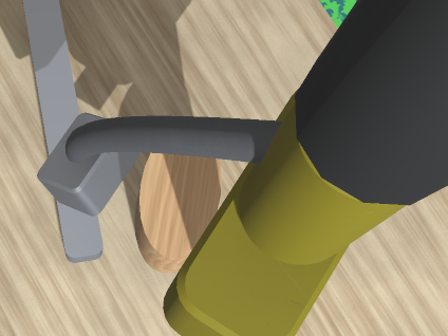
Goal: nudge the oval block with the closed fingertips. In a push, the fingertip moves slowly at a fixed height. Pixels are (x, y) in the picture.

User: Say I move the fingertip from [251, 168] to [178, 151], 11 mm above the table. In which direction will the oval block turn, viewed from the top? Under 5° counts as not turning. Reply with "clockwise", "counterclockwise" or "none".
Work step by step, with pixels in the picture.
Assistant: In the picture, it goes mostly left.
The center of mass is at [176, 200]. Projected to the push's height, it's at [174, 205].
The push's line passes above the center of mass.
Pushing left, above the center of mass, turns it counterclockwise.
Answer: counterclockwise
